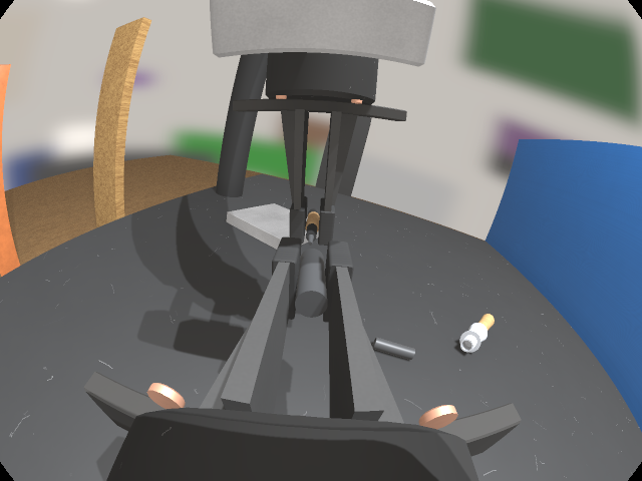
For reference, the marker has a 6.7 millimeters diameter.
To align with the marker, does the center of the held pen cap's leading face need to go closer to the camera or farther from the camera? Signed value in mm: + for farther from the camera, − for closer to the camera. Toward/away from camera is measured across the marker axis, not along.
1
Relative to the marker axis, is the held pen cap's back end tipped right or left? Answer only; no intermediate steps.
right
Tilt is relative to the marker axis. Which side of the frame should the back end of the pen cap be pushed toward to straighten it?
Left
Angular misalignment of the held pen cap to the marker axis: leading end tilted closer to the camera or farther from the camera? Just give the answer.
farther
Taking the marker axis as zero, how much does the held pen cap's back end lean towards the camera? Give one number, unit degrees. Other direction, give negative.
3
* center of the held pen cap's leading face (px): (312, 258)
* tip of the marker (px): (310, 243)
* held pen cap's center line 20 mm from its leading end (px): (311, 279)
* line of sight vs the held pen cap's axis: 24°
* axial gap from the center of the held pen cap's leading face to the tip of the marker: 19 mm
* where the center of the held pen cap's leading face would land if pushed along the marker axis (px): (313, 242)
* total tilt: 3°
